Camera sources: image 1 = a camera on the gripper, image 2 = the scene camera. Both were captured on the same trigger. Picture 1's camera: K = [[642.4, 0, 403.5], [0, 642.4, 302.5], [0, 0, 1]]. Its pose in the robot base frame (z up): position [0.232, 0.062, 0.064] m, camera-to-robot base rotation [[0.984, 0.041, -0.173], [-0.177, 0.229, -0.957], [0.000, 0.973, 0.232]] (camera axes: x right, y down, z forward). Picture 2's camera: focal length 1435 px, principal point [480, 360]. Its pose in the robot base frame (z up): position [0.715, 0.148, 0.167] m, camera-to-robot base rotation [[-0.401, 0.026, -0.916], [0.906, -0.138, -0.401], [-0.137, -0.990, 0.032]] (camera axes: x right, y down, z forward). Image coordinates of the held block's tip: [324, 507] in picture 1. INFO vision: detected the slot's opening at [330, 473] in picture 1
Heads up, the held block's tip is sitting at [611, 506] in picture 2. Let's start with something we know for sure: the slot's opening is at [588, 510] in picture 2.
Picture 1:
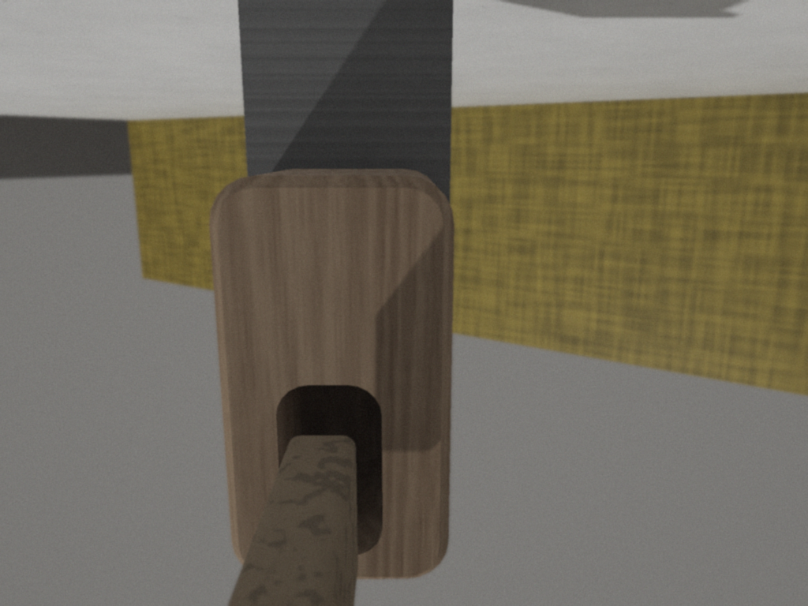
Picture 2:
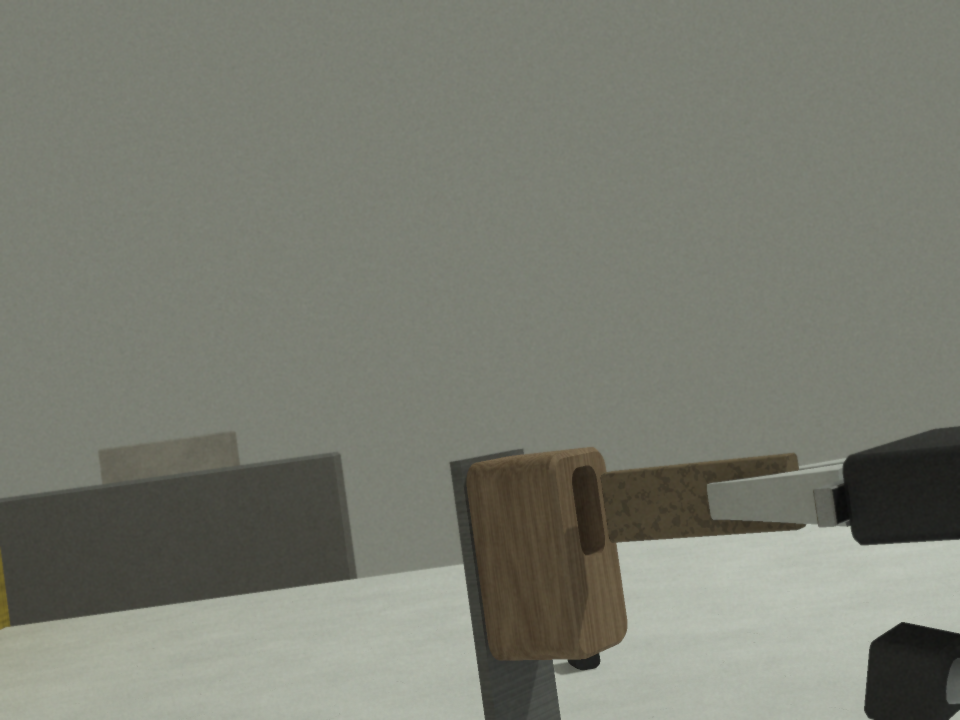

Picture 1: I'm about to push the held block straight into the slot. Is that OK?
Yes. It's lined up and straight, so push it straight in.
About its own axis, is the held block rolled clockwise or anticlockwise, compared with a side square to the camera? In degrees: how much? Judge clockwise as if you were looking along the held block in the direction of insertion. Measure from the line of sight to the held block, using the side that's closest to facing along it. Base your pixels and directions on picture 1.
12° anticlockwise
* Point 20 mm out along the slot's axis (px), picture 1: [316, 537]
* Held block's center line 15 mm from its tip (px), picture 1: [312, 562]
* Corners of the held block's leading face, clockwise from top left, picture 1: [290, 436], [353, 436], [356, 573], [296, 573]
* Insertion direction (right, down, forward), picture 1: [0.00, -0.23, 0.97]
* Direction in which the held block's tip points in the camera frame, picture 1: [-0.01, -0.23, 0.97]
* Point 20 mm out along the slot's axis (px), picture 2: [634, 506]
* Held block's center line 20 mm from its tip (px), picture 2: [658, 502]
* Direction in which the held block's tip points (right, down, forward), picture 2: [-0.82, 0.13, 0.56]
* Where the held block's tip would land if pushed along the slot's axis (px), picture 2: [588, 508]
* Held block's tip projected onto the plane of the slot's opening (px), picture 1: [330, 477]
